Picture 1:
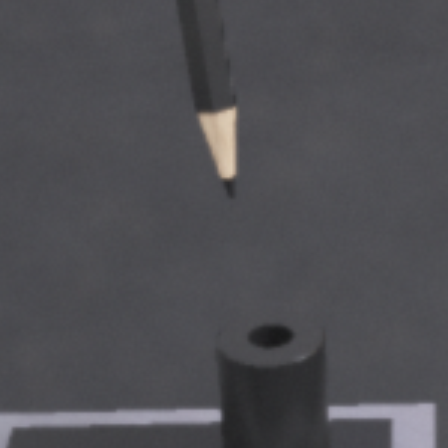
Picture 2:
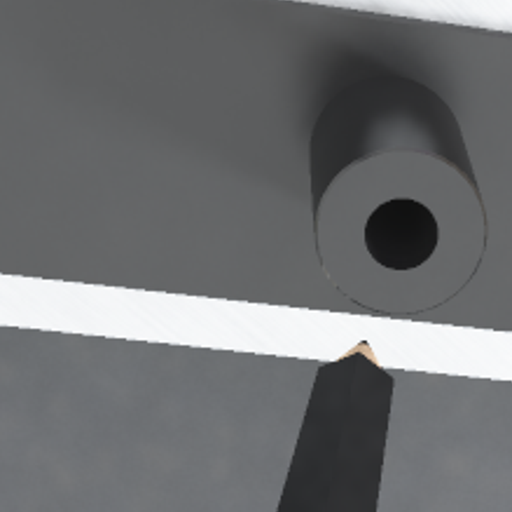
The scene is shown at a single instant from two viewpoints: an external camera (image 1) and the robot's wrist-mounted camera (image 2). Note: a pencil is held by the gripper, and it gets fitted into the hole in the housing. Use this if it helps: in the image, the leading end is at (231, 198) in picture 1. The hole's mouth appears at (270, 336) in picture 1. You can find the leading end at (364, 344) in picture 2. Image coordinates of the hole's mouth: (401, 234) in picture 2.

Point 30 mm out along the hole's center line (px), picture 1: (263, 204)
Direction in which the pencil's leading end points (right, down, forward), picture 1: [0.14, 0.97, 0.21]
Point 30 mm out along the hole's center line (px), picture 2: (419, 332)
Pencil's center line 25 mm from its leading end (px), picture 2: (349, 413)
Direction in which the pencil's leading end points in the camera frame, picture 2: [0.01, -0.42, 0.91]
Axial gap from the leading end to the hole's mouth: 32.1 mm
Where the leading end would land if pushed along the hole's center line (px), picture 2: (352, 237)
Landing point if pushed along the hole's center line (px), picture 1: (239, 340)

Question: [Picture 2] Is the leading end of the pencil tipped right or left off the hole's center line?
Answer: Right

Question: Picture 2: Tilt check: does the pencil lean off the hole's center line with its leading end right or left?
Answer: Right

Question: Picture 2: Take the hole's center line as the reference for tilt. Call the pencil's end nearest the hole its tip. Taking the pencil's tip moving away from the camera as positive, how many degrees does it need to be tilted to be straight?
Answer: -10°

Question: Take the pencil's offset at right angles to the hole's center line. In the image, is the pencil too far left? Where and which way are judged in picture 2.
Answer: Yes

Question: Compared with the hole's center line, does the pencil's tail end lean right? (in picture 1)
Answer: No

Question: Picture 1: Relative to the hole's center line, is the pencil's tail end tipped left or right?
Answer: Left

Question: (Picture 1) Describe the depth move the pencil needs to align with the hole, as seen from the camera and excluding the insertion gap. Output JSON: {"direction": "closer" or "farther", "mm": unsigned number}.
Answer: {"direction": "farther", "mm": 0.7}
